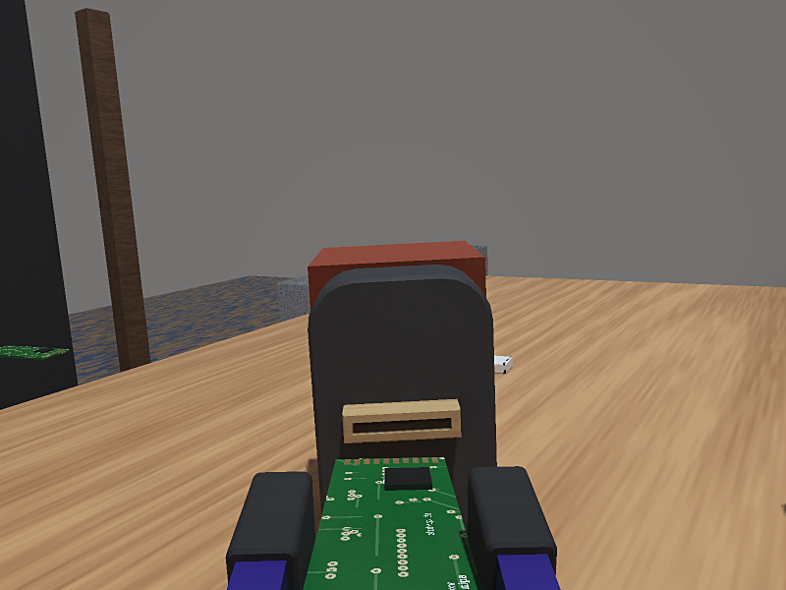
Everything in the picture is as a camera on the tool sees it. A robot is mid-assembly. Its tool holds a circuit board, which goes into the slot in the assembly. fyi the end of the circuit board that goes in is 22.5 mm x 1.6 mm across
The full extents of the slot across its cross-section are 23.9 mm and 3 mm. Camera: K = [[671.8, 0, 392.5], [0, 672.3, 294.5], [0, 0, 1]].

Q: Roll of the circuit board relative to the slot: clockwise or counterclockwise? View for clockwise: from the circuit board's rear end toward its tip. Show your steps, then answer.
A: Across its tip, its midline runs from [336, 463] to [443, 460]
Matched to the slot, that would run from [336, 464] to [443, 458]
So it's rolled about 2° clockwise
Answer: Clockwise
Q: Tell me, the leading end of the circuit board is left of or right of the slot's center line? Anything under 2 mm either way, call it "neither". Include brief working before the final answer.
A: Tip at [390, 461], slot at [402, 426]
Gap along the axis ≈ 21.7 mm
Pushed straight in, it lands at [389, 423]
Its miss has a component of 12.6 px left
Scale that way ≈ 4.16 px/mm
Offset = 12.6 / 4.16 = 3.0 mm
Answer: Left
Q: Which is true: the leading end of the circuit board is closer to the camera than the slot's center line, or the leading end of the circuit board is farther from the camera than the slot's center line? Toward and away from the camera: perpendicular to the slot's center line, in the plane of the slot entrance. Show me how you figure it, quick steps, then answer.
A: Tip at [390, 461], slot at [402, 426]
Gap along the axis ≈ 21.7 mm
Pushed straight in, it lands at [389, 423]
Its miss has a component of 3.2 px closer to the camera
Scale that way ≈ 3.96 px/mm
Offset = 3.2 / 3.96 = 0.8 mm
Answer: Closer
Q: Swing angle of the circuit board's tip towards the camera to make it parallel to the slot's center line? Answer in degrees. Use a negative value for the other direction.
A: 7
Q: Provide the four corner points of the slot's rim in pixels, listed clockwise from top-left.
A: [351, 423], [451, 417], [451, 429], [352, 435]
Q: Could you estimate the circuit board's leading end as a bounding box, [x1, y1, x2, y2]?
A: [335, 456, 444, 466]
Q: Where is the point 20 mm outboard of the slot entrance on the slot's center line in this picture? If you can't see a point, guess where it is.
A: [404, 461]
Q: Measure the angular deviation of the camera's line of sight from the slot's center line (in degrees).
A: 21°
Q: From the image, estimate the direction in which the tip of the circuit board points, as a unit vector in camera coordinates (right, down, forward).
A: [-0.01, -0.05, 1.00]
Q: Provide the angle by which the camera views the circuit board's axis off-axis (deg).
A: 17°
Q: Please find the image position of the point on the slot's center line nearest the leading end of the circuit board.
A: [404, 464]
